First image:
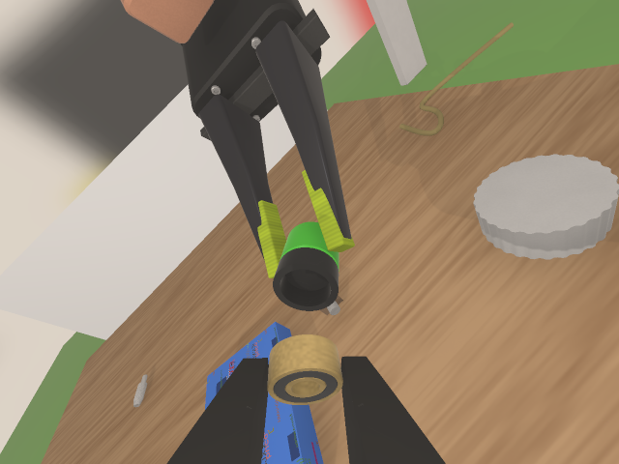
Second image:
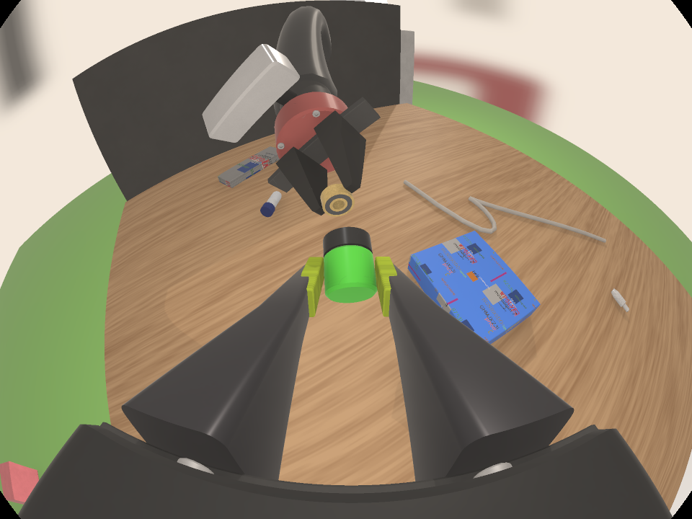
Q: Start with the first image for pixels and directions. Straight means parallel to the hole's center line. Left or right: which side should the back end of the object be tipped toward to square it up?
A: Left
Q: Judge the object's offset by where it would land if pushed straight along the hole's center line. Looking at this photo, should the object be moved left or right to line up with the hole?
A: It should be moved left.
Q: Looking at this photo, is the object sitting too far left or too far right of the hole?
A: It's sitting too far right.
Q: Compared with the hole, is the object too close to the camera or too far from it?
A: Too close
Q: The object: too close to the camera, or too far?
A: Too close
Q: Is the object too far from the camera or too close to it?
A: Too close to the camera, by 1.0 mm.
